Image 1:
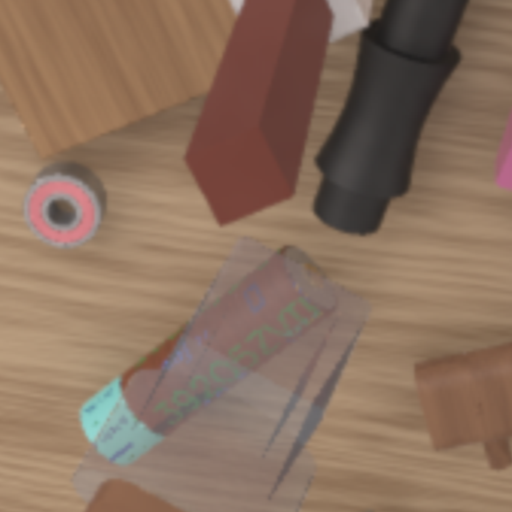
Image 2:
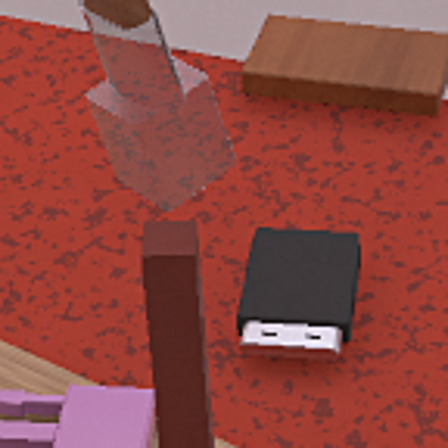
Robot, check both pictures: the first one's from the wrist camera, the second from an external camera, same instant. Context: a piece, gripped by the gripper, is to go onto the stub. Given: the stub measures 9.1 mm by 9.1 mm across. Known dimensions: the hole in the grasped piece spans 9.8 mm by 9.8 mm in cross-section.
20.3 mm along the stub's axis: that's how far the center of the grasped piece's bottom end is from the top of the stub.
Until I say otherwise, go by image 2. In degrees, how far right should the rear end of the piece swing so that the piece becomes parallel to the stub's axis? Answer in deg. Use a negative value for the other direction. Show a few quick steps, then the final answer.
Leading end at [177, 172]
30 mm back along its center line: [122, 21]
If it were straight, that would be at [164, 14]
The difference has a component of 42.9 px left
At about 6.59 px/mm, that's 42.9 / 6.59 = 6.5 mm
Its rear end leans asin(6.5 / 30) = 13° that way, so its leading end points right
Answer: 13
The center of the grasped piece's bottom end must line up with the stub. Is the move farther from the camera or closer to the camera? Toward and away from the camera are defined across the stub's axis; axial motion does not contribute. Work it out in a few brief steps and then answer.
Image 2: leading end at [177, 172], stub at [169, 238]
Image 1: leading end at [278, 319], stub at [238, 177]
Let g be the gap along the axis, d the offset away from image 2's camera, and s the offset to the right in image 2
s ≈ 2.3 mm
In image 2 it looks 10.4 mm out along the axis: 0.78 g + 0.63 d = 10.4
In image 1 it looks 12.3 mm out along the axis: 0.42 g - 0.62 d - 0.66 s = 12.3
Solving: g = 20.3 mm, d = -8.6 mm
Answer: farther
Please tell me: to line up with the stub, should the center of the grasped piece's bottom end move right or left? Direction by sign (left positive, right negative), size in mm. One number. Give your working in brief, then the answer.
Leading end at [177, 172], stub at [169, 238]
Gap along the axis ≈ 20.3 mm
Pushed straight on, it lands at [185, 270]
Its miss has a component of 14.1 px right
Scale that way ≈ 6.01 px/mm
Offset = 14.1 / 6.01 = 2.3 mm
Answer: 2.3
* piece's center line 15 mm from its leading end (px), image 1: [232, 408]
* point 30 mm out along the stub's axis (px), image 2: [156, 92]
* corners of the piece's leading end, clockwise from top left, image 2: [116, 180], [186, 131], [240, 163], [168, 214]
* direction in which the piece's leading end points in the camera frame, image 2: [0.32, 0.80, 0.51]
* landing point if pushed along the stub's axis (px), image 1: [297, 230]
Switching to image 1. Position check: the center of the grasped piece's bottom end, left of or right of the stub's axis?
right
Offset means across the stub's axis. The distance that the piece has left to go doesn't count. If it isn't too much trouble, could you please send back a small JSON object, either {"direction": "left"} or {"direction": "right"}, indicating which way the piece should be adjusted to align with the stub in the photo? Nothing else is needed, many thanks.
{"direction": "left"}
